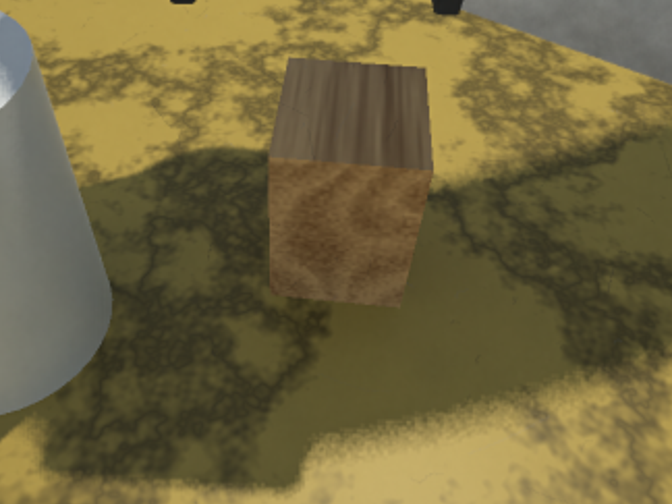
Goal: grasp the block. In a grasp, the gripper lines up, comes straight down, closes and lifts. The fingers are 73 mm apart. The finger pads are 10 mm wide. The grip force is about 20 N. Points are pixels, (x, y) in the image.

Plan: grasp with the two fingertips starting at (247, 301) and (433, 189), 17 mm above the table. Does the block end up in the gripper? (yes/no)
no
